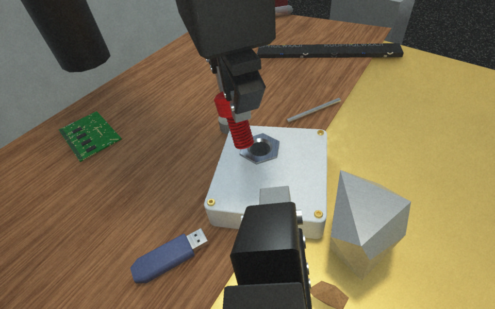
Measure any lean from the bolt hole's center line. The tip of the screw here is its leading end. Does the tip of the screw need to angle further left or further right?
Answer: Further left

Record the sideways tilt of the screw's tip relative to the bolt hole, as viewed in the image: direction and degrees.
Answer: Right, 8°

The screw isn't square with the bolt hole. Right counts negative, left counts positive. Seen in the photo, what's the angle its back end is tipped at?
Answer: 8°

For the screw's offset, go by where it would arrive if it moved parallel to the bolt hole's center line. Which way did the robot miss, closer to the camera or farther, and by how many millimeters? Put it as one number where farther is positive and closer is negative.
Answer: -5.1 mm

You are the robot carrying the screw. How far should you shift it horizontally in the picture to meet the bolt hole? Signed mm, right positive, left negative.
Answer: +12.0 mm

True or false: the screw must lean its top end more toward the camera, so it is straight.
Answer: True
